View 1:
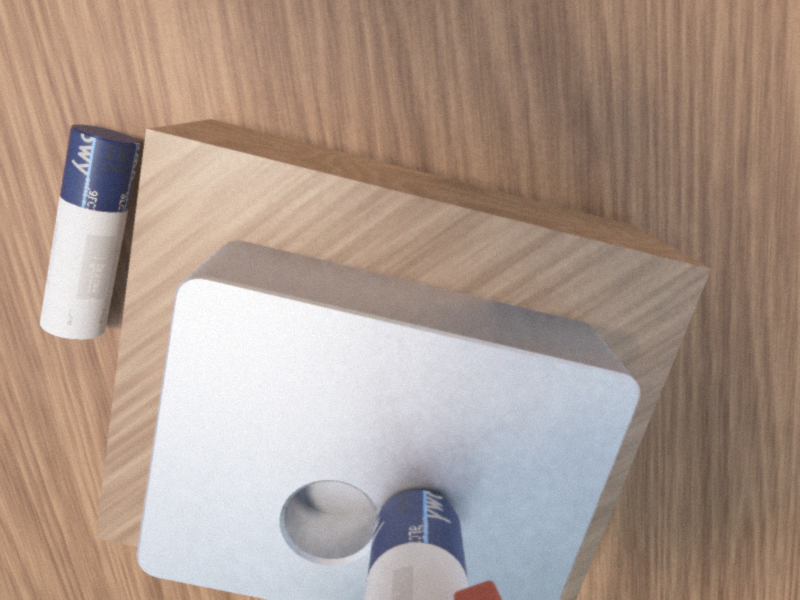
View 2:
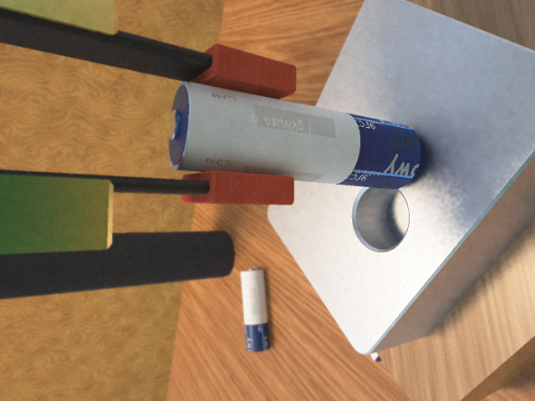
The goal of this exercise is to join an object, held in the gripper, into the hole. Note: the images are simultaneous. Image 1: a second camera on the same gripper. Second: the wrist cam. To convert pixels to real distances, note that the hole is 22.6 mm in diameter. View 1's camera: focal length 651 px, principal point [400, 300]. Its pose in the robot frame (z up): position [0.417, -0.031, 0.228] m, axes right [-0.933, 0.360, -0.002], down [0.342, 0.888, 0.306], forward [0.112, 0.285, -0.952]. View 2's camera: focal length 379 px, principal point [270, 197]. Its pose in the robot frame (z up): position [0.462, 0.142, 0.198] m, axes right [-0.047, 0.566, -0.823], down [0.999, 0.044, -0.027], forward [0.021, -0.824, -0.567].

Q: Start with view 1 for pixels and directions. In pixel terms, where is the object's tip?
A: [417, 530]
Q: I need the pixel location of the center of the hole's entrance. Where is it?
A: [329, 523]
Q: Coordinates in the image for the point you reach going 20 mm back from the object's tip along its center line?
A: [417, 579]
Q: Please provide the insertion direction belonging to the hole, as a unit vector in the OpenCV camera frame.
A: [0.00, -0.31, 0.95]
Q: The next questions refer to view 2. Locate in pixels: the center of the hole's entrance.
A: [378, 216]
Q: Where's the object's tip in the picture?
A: [395, 156]
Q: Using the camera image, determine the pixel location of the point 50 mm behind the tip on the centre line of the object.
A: [253, 136]
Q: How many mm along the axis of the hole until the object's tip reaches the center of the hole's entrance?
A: 2.4 mm
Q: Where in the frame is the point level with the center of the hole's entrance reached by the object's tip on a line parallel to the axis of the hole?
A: [400, 157]
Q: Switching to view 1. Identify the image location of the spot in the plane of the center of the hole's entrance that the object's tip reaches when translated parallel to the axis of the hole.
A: [417, 523]
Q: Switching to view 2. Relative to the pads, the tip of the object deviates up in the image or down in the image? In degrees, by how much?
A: down, 2 degrees
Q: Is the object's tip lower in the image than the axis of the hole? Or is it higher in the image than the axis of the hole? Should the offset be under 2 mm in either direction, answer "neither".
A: higher
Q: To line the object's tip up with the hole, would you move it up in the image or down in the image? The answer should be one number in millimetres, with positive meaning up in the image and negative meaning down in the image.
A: -20.0
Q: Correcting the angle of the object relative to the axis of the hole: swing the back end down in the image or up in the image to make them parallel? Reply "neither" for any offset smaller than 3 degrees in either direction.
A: neither
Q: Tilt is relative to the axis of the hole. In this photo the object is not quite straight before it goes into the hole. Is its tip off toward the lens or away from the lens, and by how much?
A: Toward the lens, 8°
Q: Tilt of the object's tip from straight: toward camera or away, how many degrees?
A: Toward, 8°
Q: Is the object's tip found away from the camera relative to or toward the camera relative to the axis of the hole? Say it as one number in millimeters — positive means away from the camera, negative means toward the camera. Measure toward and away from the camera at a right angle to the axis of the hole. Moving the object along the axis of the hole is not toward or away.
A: -7.0
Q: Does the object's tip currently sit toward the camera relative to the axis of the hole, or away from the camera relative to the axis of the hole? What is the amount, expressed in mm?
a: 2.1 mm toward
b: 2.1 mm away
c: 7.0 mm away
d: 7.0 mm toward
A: d
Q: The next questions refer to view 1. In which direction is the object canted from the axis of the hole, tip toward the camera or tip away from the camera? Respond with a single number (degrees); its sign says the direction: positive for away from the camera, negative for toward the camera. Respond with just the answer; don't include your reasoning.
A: 8
